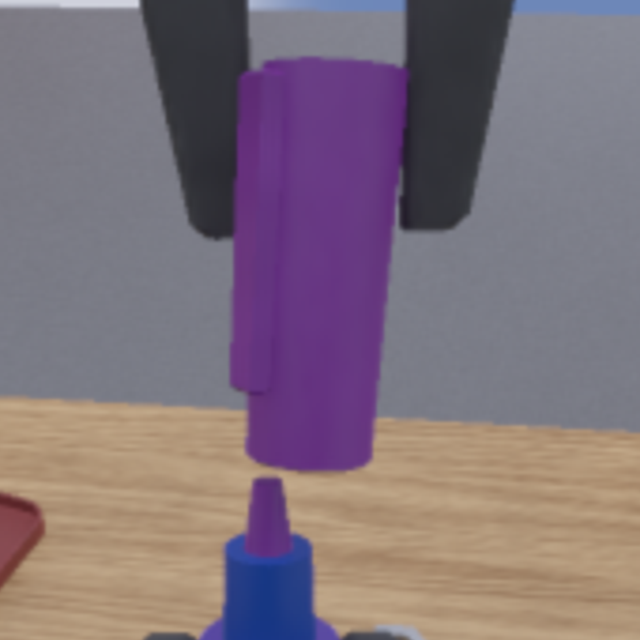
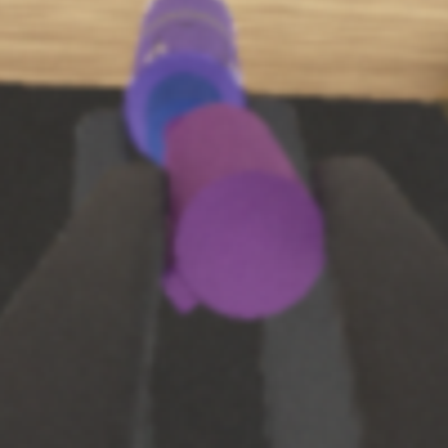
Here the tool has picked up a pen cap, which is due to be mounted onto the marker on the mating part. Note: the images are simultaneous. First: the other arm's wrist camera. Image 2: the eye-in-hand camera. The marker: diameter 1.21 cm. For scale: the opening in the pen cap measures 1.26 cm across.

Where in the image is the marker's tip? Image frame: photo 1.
(267, 480)

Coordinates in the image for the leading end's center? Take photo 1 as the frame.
(308, 457)

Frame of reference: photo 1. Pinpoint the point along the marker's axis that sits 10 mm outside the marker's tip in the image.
(266, 396)

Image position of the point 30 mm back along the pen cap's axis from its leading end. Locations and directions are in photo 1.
(327, 171)

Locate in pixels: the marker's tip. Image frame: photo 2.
(183, 154)

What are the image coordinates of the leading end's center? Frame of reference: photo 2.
(220, 158)

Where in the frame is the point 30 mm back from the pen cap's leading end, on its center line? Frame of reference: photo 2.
(242, 219)

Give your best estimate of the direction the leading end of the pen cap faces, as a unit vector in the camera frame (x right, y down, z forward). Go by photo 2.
[-0.08, -0.19, 0.98]

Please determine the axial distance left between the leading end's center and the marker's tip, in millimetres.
2.8 mm

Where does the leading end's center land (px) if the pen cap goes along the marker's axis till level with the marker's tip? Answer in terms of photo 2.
(219, 152)

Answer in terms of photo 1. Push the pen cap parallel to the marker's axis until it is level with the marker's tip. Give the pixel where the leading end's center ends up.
(307, 480)

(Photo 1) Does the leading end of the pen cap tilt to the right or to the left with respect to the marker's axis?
Left

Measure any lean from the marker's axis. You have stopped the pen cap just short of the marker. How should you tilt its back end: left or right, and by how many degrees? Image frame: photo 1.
Left, 3°

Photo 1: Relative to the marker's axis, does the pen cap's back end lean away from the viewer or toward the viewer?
Away

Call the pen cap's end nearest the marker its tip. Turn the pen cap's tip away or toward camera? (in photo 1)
away

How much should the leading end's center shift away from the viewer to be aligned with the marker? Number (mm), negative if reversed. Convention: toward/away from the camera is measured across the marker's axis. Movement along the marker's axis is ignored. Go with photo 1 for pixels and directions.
0.0
